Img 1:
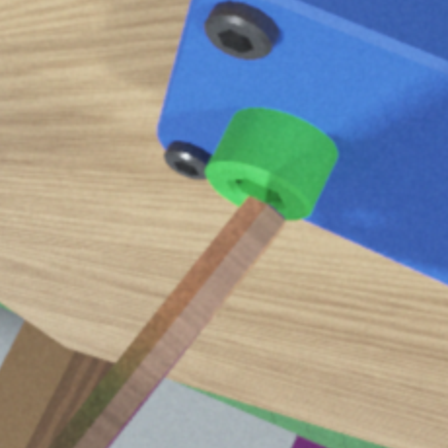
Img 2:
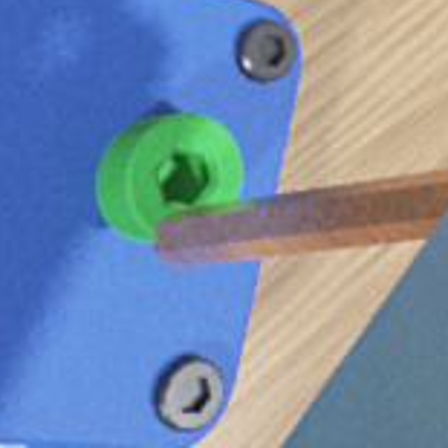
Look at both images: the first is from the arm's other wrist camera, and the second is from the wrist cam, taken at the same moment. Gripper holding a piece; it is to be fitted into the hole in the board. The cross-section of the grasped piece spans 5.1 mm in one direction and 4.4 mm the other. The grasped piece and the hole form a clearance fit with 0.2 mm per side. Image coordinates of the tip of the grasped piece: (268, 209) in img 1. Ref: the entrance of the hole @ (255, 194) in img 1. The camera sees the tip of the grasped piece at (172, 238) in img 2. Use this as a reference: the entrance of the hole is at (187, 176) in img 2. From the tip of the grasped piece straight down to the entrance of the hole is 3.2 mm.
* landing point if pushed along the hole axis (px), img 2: (157, 238)
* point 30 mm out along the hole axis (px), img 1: (132, 445)
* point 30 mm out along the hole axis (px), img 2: (355, 167)
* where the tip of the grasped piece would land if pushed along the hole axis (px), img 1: (281, 182)

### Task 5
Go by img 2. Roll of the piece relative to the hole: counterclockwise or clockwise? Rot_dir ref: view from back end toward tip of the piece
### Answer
clockwise

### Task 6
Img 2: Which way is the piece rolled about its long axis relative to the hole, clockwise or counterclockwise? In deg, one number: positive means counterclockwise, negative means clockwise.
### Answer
-22

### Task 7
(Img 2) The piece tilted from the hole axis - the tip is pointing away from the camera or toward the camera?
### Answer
toward

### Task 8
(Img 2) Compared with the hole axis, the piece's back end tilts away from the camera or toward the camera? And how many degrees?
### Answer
away, 13 deg
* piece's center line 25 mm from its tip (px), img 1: (113, 403)
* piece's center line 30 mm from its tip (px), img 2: (414, 206)

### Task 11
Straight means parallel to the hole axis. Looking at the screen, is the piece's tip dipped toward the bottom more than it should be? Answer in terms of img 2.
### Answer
Yes

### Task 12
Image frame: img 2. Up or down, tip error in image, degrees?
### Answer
Down 5°

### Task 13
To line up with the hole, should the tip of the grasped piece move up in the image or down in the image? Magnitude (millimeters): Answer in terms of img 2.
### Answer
up, 5.4 mm

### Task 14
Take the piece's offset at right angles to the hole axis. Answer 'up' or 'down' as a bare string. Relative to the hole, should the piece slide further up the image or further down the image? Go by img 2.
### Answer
up

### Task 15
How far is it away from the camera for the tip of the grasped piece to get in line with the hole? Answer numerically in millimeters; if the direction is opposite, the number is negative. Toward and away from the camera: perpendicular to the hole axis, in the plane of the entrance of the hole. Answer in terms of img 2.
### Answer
2.5

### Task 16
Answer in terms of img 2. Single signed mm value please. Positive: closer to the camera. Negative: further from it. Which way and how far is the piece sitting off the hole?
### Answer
2.5

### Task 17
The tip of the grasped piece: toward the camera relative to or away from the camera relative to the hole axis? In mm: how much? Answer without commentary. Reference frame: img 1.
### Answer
toward, 5.7 mm

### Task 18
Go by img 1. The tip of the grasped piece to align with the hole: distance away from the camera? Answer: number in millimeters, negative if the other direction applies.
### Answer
5.7
